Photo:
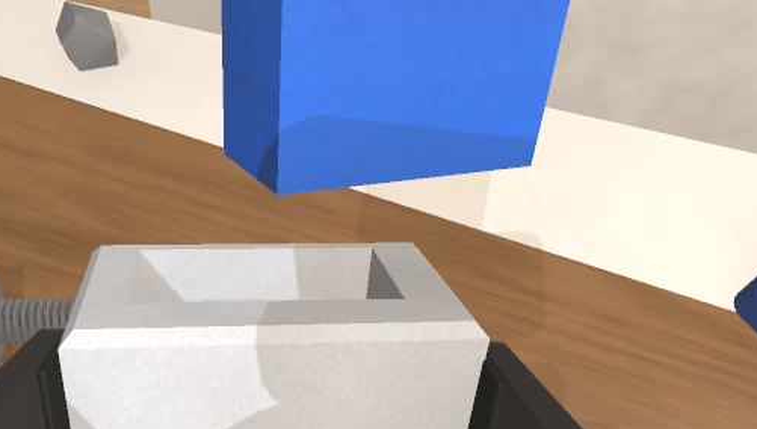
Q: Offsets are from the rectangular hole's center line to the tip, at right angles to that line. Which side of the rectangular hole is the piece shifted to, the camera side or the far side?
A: The far side, 2.6 mm.
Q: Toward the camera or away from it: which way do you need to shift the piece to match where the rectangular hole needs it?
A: Toward
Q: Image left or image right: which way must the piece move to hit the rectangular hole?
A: Image left
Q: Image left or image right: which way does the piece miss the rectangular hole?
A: Image right
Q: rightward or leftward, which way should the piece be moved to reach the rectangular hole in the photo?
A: leftward
